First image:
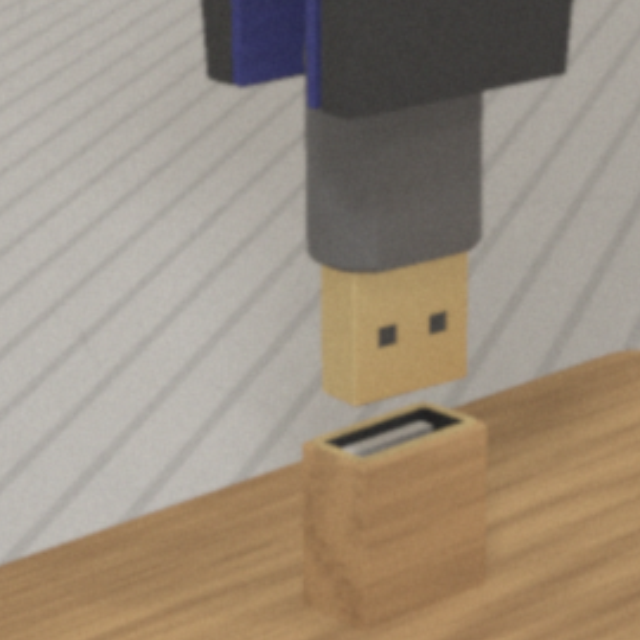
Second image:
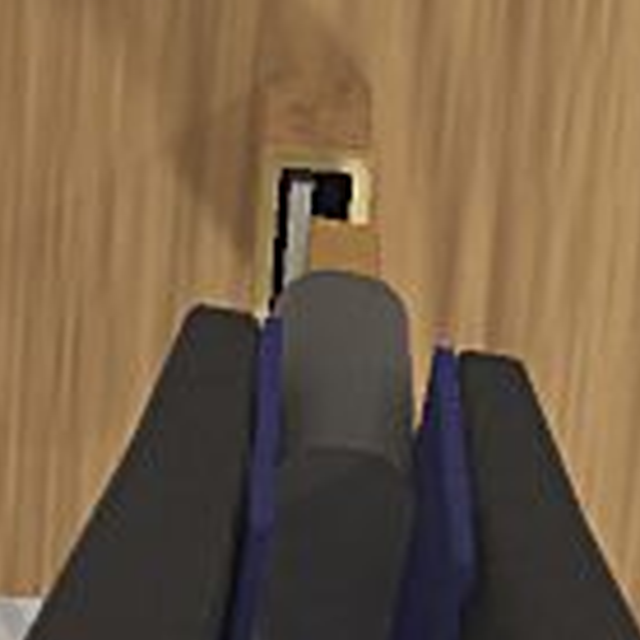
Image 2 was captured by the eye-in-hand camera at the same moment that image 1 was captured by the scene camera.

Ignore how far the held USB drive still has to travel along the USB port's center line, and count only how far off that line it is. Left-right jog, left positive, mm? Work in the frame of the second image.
1.3 mm
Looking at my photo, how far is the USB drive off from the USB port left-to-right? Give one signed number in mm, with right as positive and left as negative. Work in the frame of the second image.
+1.3 mm
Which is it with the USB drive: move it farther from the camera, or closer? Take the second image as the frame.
Move it closer to the camera, 1.4 mm.
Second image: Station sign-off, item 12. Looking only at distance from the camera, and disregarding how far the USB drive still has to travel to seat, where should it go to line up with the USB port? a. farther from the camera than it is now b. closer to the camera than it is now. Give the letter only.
b
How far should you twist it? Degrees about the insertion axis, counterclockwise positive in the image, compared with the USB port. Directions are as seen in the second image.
+6
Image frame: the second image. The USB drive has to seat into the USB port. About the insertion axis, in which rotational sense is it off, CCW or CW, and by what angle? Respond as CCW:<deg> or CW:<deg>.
CW:6
